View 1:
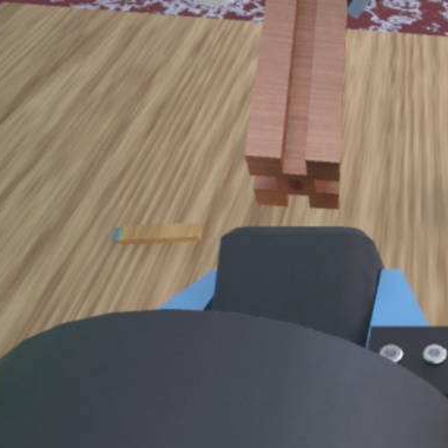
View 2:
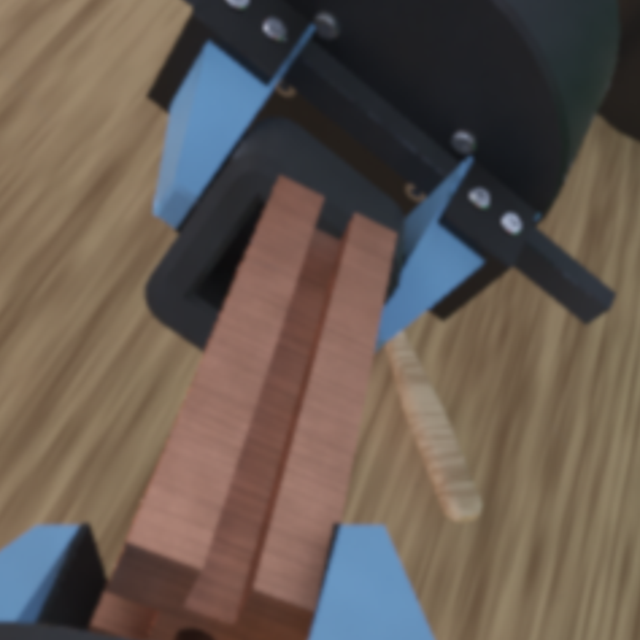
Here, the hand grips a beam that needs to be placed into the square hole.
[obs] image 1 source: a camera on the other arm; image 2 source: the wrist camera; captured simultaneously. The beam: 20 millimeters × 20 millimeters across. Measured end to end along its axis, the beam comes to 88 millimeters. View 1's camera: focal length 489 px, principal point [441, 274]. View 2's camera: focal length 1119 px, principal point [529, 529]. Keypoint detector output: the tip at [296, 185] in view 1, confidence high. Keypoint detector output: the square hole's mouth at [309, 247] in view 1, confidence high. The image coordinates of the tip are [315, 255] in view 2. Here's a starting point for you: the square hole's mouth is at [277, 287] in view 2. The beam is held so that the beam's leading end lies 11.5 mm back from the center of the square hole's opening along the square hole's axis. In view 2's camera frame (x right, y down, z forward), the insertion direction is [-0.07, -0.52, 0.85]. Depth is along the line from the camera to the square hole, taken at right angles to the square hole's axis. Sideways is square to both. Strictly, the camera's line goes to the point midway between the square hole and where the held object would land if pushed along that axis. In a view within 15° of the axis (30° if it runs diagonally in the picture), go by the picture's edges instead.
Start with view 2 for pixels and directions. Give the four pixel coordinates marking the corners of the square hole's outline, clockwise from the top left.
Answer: [260, 202], [362, 279], [293, 366], [192, 296]
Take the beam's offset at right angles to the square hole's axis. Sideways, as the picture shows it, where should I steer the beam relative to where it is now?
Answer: Further left
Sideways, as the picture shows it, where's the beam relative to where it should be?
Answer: Too far right
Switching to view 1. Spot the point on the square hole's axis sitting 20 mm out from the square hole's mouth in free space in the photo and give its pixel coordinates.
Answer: [314, 175]
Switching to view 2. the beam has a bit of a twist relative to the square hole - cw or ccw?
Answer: ccw
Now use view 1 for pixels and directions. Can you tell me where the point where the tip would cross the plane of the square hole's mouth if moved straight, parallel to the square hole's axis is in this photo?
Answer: [292, 230]
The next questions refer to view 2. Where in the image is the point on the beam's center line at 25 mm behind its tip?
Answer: [291, 333]
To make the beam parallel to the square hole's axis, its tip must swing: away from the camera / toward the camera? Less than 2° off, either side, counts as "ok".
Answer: away
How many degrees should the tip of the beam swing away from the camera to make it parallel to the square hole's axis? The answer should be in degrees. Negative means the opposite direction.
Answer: 9
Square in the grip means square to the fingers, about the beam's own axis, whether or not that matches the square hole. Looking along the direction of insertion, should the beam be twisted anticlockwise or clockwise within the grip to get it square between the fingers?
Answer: anticlockwise
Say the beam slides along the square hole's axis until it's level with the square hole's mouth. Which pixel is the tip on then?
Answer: [321, 235]
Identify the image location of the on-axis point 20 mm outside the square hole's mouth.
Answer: [262, 328]
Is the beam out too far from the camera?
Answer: No
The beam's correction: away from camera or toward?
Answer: Away from the camera.
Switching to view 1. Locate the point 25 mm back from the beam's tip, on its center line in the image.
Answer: [302, 103]
